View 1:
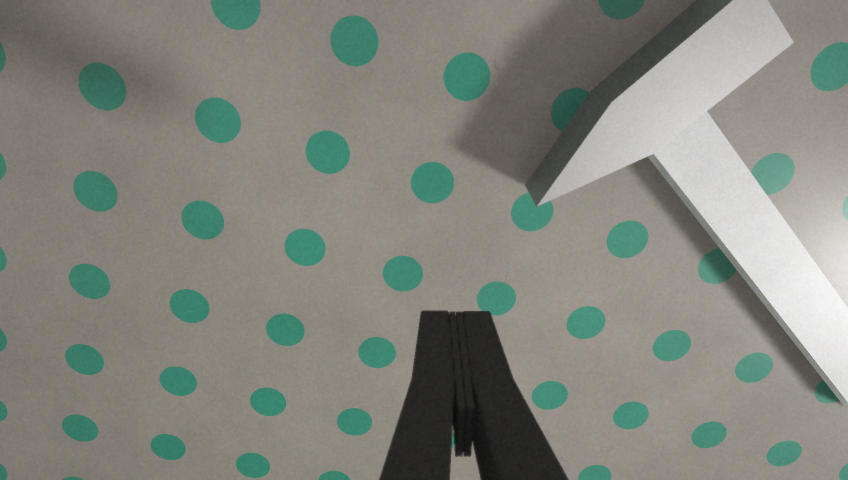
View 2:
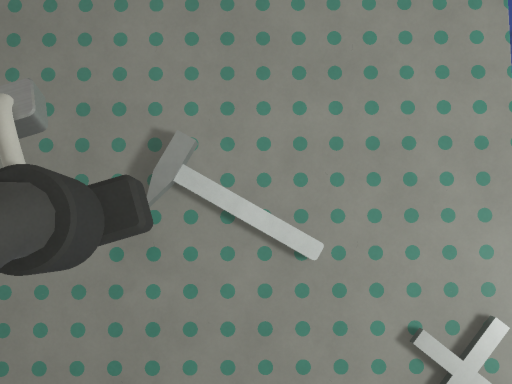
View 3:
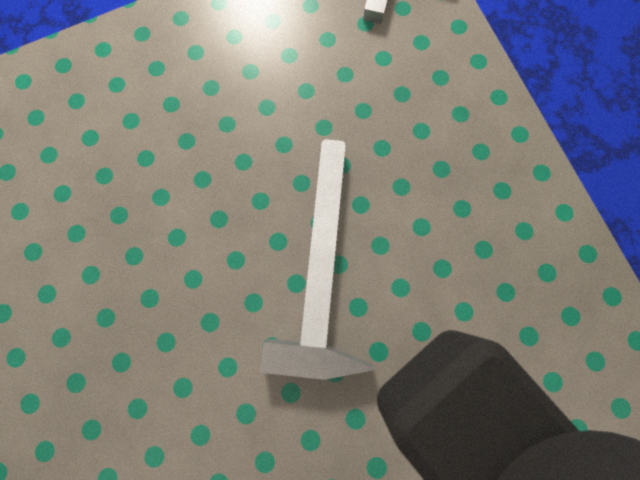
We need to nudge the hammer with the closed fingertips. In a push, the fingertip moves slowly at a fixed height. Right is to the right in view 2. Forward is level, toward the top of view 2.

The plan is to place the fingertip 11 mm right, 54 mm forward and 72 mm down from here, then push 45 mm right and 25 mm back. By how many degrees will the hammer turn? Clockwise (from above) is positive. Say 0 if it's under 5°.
-41
